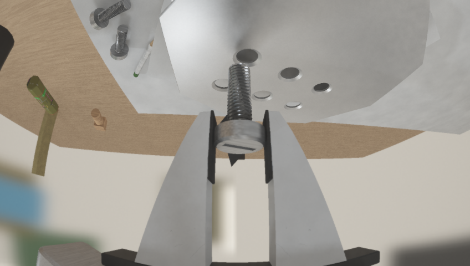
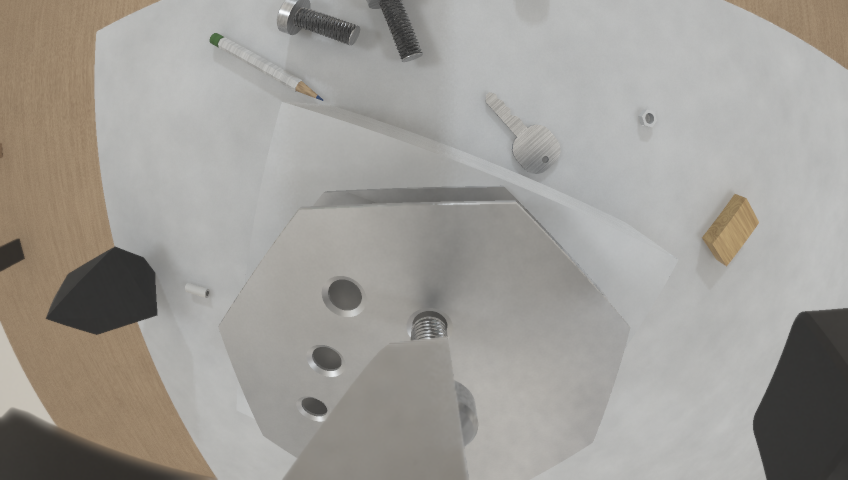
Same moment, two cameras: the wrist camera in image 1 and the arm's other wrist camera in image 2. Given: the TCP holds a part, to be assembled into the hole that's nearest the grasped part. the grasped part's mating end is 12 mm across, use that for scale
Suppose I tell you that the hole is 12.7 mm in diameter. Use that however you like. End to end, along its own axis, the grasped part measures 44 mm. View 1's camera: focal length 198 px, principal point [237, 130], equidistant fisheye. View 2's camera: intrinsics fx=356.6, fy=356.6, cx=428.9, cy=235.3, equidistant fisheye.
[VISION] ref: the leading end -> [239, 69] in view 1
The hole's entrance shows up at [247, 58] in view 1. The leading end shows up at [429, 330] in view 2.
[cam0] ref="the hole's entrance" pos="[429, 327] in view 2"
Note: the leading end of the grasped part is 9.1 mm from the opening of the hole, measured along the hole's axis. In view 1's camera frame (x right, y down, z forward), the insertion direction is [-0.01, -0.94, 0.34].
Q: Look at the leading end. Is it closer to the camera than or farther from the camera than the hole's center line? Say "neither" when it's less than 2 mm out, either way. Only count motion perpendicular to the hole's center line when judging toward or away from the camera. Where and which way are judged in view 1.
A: neither
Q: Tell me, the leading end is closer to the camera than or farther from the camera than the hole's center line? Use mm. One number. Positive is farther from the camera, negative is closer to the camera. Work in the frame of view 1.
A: -1.2
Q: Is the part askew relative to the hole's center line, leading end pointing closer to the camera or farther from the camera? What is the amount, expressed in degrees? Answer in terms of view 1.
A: 3° farther
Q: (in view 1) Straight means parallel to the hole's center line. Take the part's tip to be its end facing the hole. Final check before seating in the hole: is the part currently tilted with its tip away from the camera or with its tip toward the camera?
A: It is tilted with its tip 3° away from the camera.
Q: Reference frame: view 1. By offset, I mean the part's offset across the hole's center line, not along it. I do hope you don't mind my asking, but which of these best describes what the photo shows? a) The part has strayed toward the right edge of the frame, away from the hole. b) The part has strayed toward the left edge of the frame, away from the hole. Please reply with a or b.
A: b
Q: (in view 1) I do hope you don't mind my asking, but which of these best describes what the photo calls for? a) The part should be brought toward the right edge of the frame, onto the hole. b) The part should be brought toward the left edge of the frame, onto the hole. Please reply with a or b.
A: a
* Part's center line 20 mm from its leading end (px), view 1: [239, 100]
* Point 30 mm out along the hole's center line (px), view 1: [249, 104]
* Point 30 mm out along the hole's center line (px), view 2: [424, 384]
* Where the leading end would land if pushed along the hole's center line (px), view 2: [430, 316]
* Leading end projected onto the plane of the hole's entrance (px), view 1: [238, 57]
